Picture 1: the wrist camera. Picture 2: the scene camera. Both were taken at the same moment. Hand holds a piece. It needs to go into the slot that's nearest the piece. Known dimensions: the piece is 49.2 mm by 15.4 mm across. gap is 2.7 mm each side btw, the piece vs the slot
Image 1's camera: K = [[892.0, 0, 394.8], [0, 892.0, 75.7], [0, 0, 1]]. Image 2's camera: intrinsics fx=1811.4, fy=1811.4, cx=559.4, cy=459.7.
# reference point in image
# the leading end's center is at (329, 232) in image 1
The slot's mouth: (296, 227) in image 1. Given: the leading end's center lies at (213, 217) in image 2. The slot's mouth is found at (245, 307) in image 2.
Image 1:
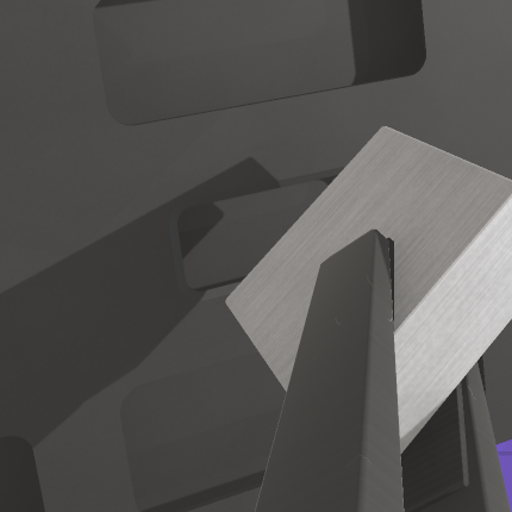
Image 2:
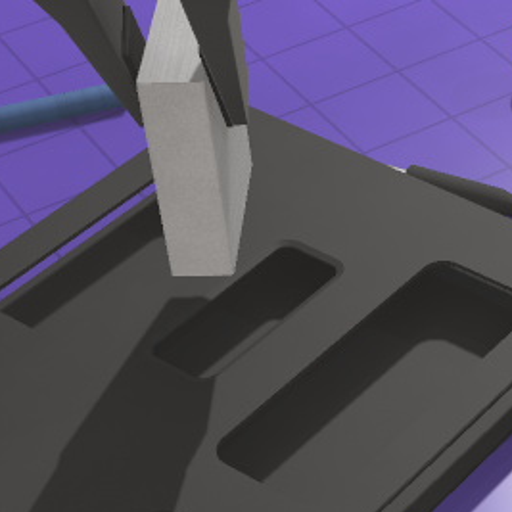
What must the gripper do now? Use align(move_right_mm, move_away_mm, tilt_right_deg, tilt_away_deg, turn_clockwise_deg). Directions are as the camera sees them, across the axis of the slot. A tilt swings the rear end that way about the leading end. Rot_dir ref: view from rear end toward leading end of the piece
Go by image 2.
align(4.2, -5.5, -1, -2, 37)
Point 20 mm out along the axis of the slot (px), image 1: (322, 254)
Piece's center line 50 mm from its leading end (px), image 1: (437, 320)
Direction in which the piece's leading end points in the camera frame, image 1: [-0.41, -0.12, 0.90]
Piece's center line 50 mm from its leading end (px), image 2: (185, 45)
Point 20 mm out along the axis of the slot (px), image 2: (235, 248)
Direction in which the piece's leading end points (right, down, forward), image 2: [0.00, 0.73, 0.69]
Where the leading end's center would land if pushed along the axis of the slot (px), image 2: (227, 296)
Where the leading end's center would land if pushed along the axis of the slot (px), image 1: (294, 199)
